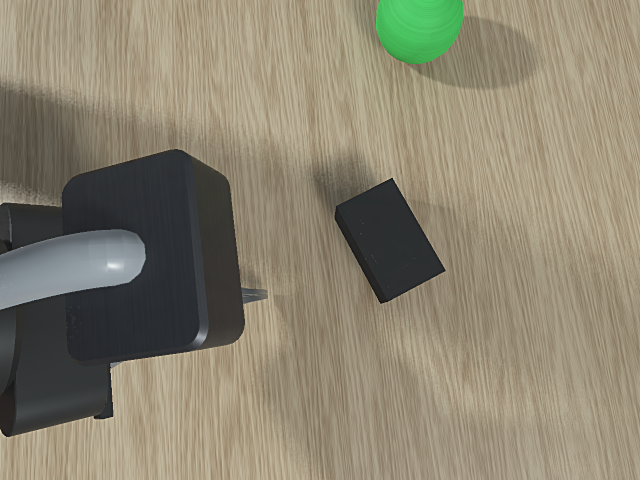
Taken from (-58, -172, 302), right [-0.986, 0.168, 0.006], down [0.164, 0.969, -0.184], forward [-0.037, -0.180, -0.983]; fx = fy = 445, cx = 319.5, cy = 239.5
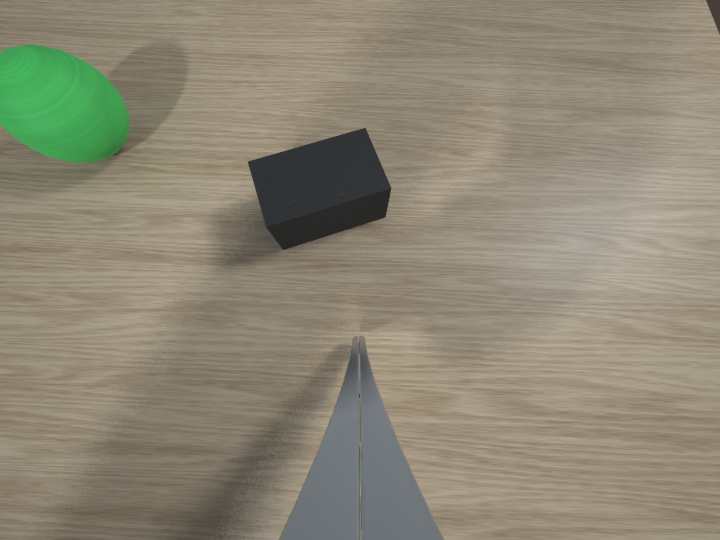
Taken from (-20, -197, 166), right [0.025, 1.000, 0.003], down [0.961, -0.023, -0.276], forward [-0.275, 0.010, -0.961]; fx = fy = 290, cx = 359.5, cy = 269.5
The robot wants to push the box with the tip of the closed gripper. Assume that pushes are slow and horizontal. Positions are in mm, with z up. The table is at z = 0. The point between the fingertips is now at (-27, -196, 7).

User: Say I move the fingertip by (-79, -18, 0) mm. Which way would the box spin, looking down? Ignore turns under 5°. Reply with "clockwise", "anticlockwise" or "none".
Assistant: none
